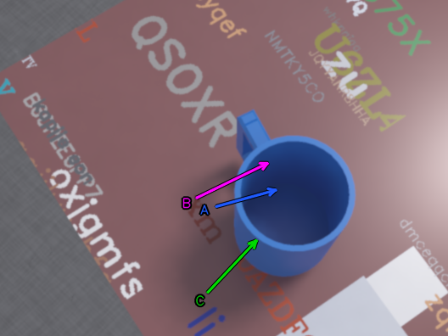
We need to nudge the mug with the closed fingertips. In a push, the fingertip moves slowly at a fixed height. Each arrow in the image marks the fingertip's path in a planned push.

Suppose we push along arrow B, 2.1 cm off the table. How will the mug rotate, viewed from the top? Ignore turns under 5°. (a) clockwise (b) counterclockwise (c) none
a
